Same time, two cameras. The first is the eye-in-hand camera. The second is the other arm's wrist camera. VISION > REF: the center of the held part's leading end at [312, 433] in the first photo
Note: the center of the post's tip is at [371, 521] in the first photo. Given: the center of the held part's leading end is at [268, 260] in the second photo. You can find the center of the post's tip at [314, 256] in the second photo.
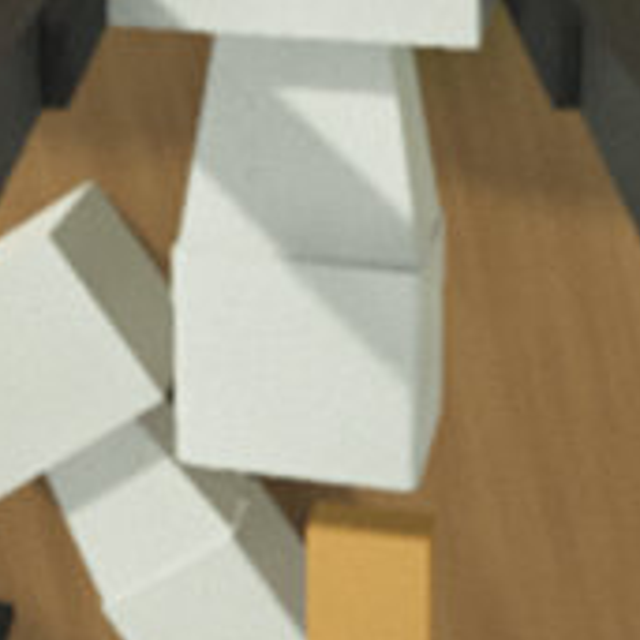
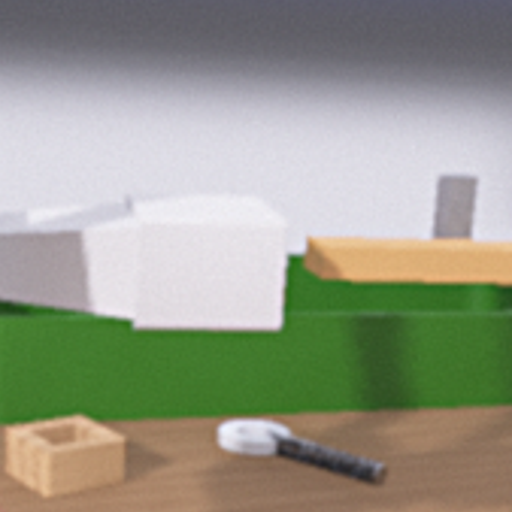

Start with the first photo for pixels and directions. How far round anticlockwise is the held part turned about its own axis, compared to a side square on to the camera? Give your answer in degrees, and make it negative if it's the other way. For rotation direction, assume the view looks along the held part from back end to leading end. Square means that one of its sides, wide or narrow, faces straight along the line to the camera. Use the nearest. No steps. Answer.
-13
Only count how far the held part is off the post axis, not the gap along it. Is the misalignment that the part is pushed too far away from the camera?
Yes
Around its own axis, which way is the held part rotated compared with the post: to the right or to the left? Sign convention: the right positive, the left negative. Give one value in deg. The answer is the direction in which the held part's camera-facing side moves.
-3
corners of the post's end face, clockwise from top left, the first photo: [315, 501], [434, 512], [429, 543], [306, 531]
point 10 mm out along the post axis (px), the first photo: [371, 425]
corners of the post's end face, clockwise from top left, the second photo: [306, 235], [325, 246], [322, 278], [303, 266]
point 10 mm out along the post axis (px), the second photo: [251, 255]
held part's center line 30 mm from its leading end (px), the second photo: [67, 256]
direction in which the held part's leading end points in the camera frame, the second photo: [0.98, 0.00, 0.18]
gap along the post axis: 8.6 mm
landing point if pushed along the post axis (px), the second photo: [323, 262]
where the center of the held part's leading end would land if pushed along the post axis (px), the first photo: [313, 516]
